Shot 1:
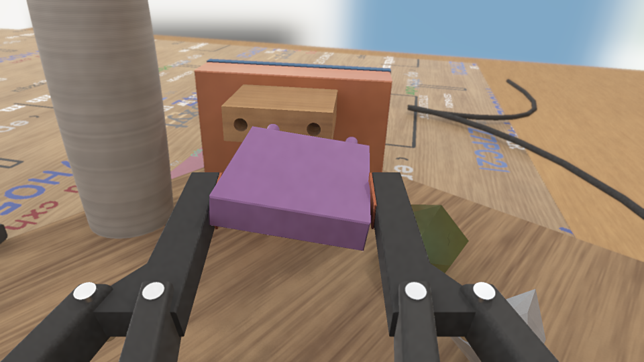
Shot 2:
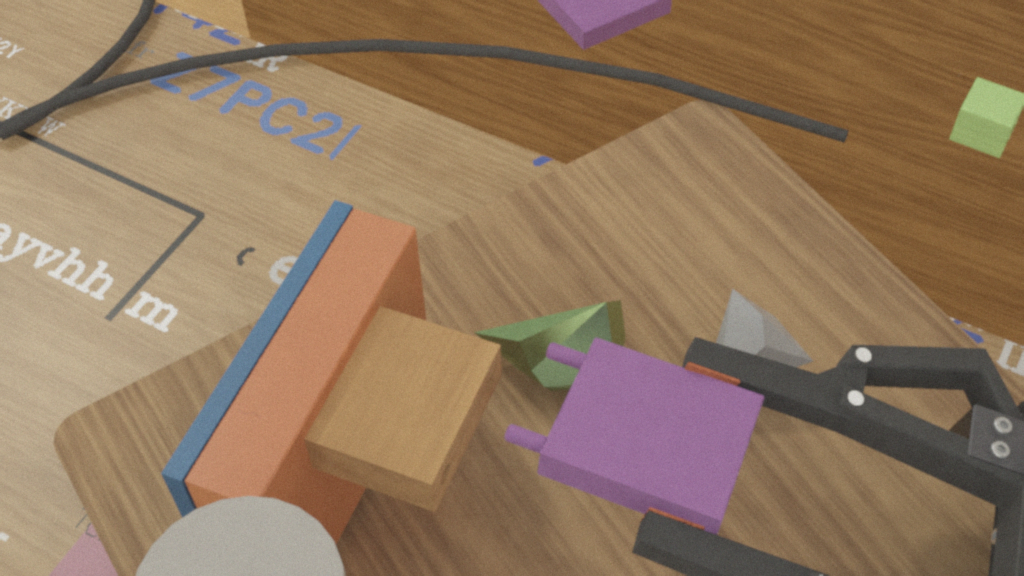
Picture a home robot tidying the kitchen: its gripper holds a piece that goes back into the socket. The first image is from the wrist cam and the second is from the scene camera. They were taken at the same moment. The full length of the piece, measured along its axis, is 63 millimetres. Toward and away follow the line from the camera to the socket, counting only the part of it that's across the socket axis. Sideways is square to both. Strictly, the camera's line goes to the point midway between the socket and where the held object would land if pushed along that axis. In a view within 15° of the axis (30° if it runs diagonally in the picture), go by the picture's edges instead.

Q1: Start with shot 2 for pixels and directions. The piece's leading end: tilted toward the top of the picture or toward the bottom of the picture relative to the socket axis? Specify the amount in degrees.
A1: up, 1°
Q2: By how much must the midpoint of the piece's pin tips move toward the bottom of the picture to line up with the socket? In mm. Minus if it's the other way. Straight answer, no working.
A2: 15.3
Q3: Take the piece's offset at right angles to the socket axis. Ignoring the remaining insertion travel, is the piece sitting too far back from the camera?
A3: Yes.
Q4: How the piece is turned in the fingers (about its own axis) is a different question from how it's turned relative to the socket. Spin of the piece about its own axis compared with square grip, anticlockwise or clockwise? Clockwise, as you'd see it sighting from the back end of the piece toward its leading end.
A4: clockwise
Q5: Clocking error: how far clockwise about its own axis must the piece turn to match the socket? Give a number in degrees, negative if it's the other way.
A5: -6
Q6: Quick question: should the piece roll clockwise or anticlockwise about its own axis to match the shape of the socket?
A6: anticlockwise
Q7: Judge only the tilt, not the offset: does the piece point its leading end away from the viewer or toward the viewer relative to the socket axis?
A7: toward
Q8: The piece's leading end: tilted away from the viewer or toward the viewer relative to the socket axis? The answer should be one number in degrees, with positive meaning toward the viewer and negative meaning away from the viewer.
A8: 2
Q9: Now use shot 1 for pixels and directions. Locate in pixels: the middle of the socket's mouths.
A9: (276, 127)
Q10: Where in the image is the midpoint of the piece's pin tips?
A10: (312, 135)
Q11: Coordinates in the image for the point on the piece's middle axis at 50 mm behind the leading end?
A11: (294, 200)
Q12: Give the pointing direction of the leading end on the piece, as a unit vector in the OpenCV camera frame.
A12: [0.09, -0.49, 0.87]
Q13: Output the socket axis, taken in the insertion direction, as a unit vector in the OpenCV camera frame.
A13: [0.09, -0.45, 0.89]
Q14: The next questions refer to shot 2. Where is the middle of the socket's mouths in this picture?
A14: (468, 427)
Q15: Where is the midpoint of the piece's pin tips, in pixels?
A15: (528, 389)
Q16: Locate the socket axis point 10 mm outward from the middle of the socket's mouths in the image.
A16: (501, 438)
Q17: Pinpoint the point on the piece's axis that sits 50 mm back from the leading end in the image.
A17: (696, 450)
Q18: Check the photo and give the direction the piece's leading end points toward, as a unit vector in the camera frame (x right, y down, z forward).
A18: [-0.93, -0.32, 0.20]
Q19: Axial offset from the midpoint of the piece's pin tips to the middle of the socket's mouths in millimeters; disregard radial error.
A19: 11.4 mm
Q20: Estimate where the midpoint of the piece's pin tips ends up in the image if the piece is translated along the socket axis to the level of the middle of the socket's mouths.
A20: (491, 377)
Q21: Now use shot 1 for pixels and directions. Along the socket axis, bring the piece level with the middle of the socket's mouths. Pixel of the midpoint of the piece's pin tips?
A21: (315, 126)
